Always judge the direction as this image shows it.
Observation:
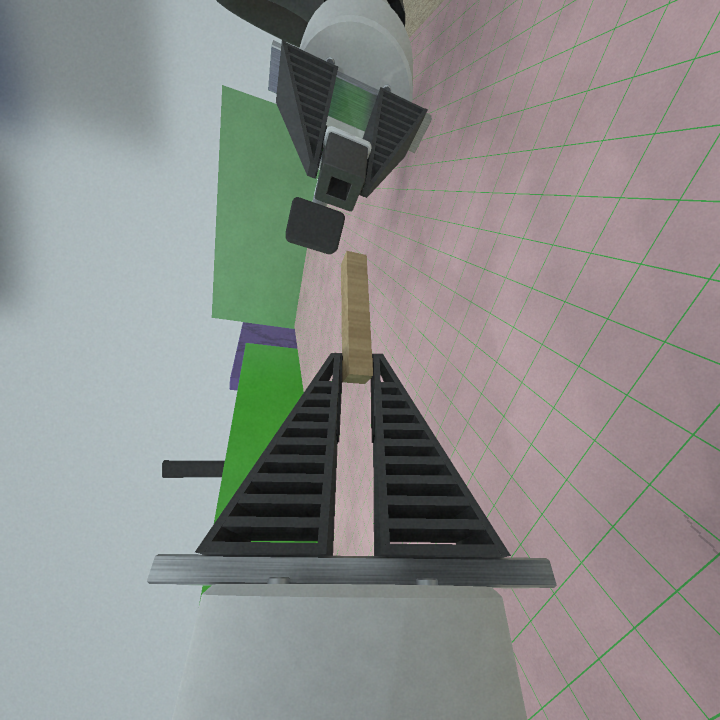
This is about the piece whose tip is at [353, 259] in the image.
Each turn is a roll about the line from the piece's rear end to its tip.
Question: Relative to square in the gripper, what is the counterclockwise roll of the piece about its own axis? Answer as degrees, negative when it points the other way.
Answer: -18.1
